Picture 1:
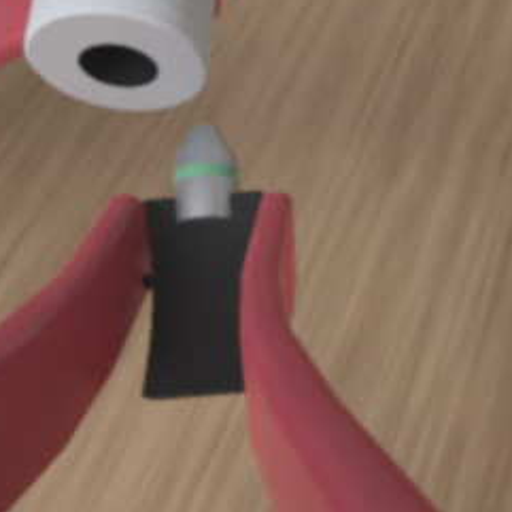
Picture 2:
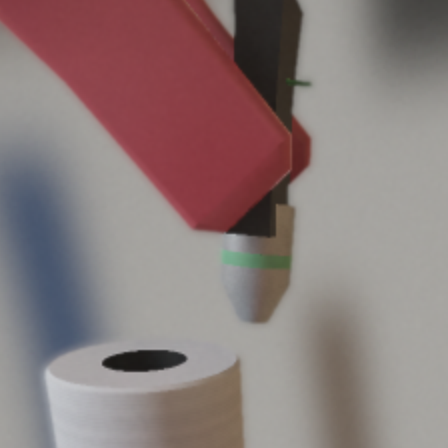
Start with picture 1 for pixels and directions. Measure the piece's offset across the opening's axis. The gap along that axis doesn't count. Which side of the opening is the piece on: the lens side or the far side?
the far side
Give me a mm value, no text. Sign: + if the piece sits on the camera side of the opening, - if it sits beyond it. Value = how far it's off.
-7.2
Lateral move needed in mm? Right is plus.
-10.2 mm
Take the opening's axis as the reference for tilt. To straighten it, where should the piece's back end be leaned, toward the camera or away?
It should be leaned toward the camera.
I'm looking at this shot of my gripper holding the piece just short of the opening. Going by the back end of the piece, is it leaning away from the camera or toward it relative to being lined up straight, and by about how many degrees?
Away from the camera, 3°
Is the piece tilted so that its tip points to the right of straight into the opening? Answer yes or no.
no
